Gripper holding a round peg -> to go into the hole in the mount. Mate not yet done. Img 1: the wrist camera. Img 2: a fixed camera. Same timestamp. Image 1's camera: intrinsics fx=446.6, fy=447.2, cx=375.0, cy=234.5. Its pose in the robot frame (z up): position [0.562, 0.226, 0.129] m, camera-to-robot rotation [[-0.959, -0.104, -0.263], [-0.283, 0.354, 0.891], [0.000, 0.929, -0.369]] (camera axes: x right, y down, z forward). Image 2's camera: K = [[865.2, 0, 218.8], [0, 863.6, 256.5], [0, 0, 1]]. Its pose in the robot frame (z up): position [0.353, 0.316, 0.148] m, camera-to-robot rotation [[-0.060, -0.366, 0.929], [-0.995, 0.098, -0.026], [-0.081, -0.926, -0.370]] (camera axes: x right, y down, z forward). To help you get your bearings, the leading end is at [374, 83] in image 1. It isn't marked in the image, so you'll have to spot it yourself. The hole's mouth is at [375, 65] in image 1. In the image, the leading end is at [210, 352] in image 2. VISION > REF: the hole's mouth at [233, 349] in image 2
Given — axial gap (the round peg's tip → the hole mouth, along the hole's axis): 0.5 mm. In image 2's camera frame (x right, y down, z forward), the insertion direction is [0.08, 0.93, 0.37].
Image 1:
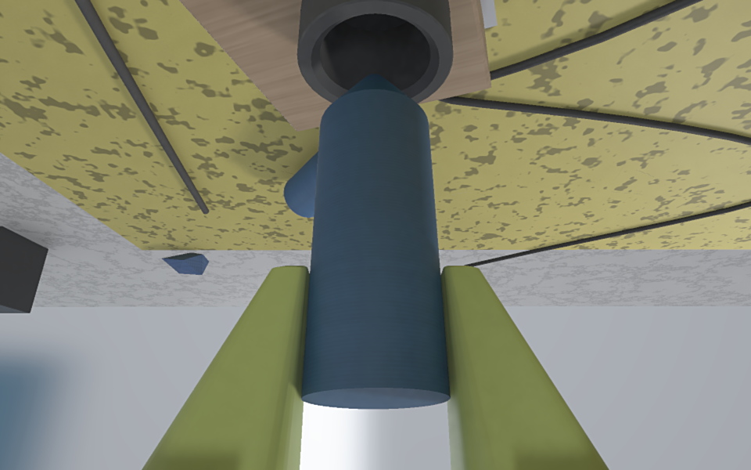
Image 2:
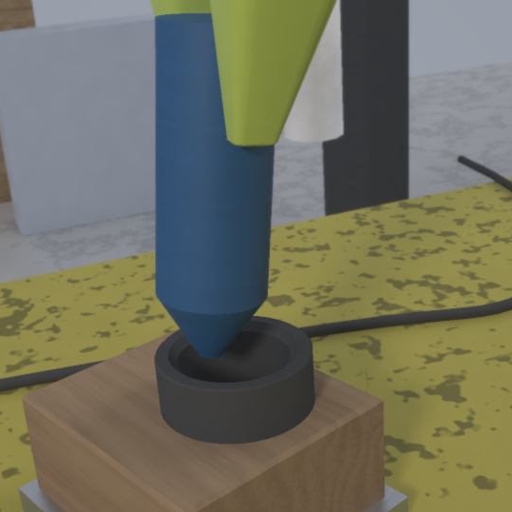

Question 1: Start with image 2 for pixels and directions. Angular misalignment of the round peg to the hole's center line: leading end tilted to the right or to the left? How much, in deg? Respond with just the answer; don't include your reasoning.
left, 6°
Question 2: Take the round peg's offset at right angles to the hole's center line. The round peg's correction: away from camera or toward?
Away from the camera.
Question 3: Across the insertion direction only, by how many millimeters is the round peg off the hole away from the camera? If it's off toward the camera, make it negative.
-1.5 mm
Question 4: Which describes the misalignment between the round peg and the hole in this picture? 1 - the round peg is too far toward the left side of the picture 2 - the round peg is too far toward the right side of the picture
1
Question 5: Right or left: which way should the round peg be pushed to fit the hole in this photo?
It should be pushed to the right.
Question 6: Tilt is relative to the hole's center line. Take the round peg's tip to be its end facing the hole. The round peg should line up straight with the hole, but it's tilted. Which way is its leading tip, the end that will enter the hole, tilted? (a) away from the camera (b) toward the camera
b
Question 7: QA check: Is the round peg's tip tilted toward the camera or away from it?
The tip is tilted 2° toward the camera.
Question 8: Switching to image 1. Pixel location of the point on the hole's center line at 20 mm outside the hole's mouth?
[375, 134]
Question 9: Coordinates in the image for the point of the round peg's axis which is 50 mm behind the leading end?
[375, 260]
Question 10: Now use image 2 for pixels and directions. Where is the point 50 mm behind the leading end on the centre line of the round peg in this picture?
[215, 145]
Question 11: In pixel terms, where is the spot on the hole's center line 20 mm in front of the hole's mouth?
[226, 272]
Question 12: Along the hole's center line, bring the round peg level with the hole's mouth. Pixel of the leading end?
[210, 354]
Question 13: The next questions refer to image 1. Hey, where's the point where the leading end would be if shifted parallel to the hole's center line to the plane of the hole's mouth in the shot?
[374, 81]
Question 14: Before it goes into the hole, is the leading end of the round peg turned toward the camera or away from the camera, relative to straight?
away
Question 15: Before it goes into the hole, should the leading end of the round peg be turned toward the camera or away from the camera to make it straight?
toward
